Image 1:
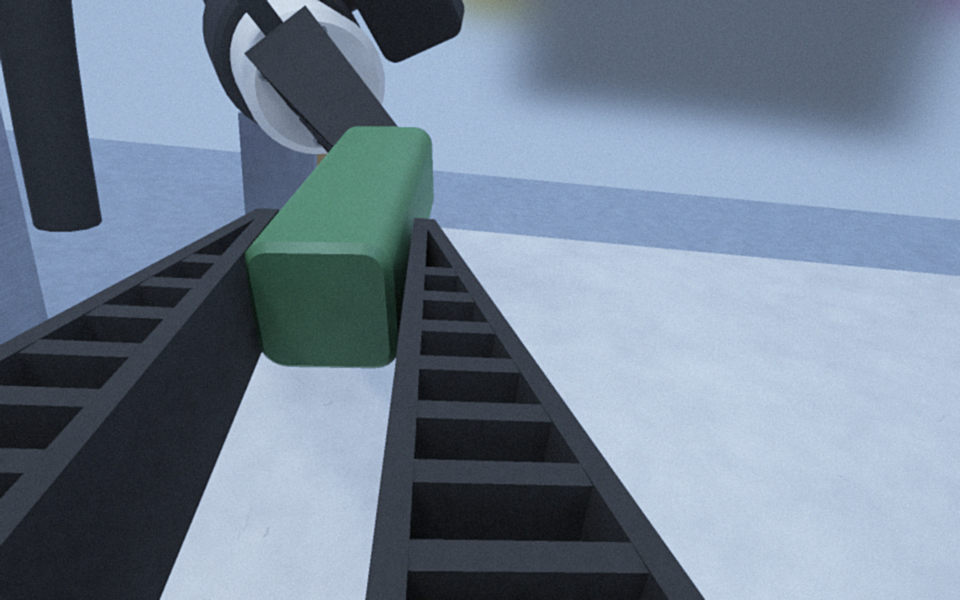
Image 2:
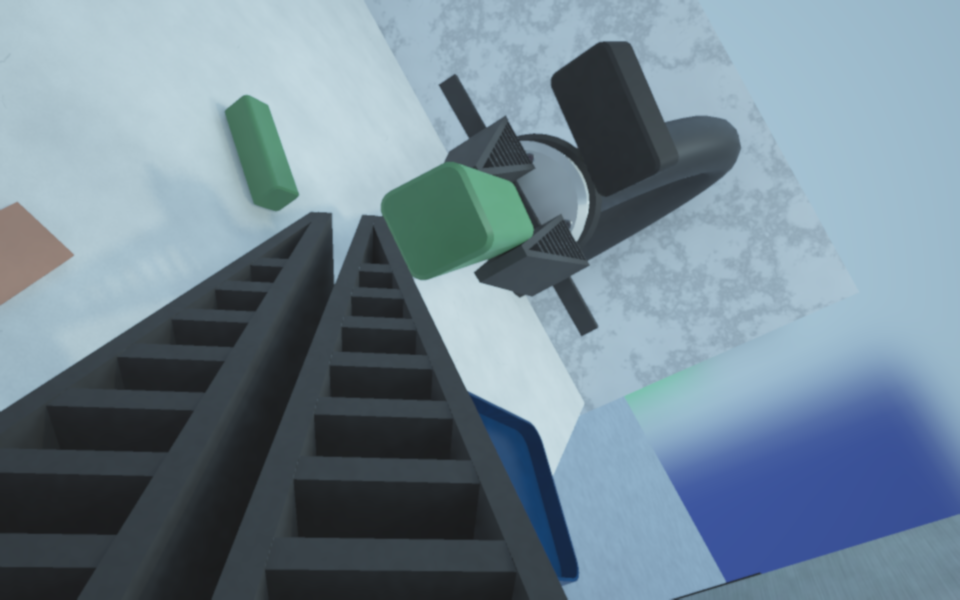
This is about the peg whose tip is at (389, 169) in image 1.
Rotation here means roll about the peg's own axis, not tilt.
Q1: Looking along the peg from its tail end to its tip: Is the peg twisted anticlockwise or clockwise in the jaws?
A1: Anticlockwise

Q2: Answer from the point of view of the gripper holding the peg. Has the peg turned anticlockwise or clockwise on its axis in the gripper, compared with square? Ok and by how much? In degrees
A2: Anticlockwise, 5 degrees

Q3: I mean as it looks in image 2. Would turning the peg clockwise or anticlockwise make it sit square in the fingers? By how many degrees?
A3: Anticlockwise, 5 degrees
